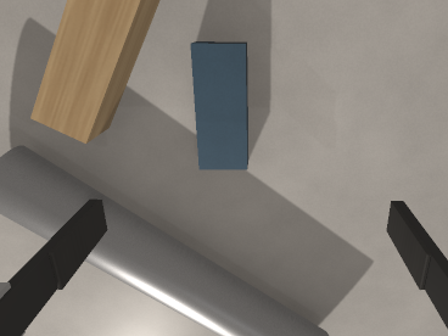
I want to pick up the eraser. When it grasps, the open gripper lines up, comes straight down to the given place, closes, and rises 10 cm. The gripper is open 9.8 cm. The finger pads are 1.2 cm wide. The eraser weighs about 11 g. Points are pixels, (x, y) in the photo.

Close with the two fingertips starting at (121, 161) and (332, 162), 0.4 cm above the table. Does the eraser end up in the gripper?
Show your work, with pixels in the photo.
Way in: clear.
The fingers overlap it by 0.8 cm from their tips.
Width at the pads: 2.0 cm
Once gripped, the pads press on it head-on.
Weight: about 11 g
Center of mass: (222, 107), 2.5 cm horizontally from the middle of where it's gripped
The pads can hold that.
Answer: Yes.
